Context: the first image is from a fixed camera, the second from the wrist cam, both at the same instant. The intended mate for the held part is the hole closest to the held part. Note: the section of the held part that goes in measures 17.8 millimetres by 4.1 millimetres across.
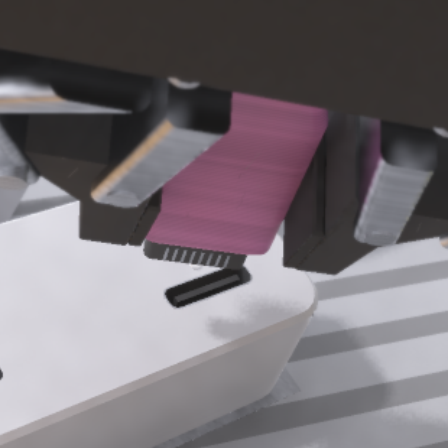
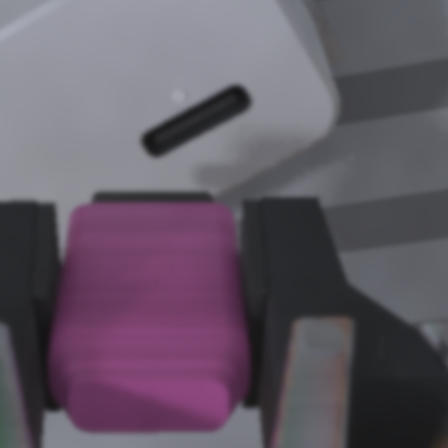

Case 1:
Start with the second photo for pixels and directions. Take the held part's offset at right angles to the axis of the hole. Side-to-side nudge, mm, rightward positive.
6.8 mm
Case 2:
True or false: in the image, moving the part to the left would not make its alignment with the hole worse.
False
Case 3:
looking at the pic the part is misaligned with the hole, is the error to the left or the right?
to the left
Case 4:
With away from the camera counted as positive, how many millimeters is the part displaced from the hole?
5.6 mm
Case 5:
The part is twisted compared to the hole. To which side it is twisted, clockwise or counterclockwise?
Clockwise
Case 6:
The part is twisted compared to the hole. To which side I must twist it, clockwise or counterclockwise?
Counterclockwise
